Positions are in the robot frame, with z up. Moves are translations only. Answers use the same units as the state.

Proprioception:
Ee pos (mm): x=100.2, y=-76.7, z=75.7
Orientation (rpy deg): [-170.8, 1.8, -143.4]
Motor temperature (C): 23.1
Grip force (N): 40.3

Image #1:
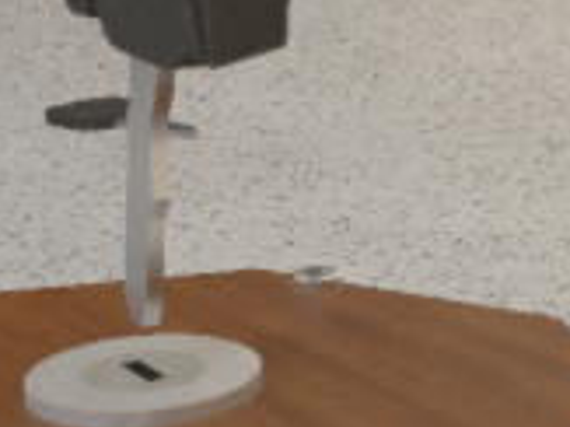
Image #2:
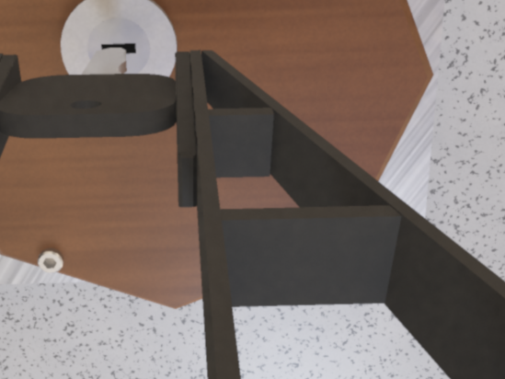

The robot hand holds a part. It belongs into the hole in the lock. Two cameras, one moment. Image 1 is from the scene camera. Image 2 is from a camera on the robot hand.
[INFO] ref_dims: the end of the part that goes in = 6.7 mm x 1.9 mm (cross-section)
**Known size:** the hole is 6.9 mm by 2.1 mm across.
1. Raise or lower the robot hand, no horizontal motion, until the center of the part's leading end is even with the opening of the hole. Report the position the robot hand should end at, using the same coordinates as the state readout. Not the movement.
x=100.2, y=-76.7, z=70.8

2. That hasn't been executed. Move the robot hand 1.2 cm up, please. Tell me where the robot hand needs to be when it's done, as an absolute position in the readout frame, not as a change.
x=100.2, y=-76.7, z=87.7
